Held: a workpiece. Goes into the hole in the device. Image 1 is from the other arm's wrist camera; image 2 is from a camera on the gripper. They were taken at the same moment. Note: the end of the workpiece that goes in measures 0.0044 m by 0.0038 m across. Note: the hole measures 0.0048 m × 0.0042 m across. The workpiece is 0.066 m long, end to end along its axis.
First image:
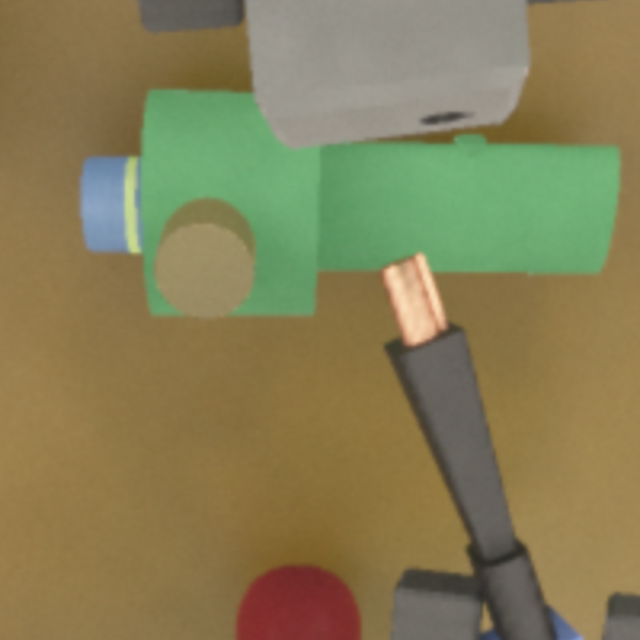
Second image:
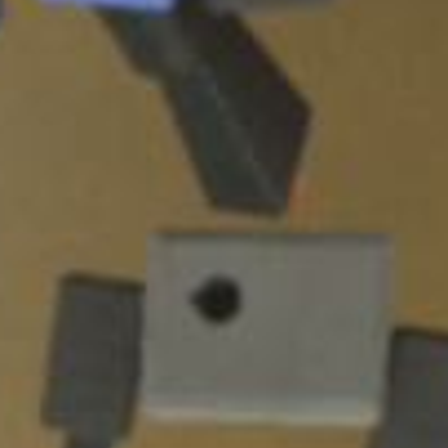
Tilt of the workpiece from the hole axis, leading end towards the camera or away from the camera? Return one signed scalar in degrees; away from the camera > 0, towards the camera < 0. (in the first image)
-14
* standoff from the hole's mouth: 11 mm
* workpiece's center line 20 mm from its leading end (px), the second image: (217, 82)
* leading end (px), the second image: (281, 196)
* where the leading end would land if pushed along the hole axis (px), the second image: (280, 218)
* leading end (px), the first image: (396, 263)
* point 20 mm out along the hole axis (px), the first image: (460, 350)

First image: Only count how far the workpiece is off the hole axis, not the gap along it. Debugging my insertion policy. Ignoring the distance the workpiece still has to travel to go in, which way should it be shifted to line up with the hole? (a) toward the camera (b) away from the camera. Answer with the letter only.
a
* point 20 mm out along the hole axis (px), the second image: (211, 269)
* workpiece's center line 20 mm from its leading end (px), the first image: (463, 454)

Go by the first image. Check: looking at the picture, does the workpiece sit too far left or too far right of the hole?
Too far left

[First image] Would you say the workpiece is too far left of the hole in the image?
Yes
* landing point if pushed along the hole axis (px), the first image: (386, 141)

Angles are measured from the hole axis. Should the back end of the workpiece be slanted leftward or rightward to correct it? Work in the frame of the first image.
It should be slanted leftward.

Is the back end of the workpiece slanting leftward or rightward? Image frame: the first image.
It slants rightward.

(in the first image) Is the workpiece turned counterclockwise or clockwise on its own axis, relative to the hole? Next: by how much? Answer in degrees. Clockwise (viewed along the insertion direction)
10° clockwise
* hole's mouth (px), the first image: (442, 118)
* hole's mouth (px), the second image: (218, 299)
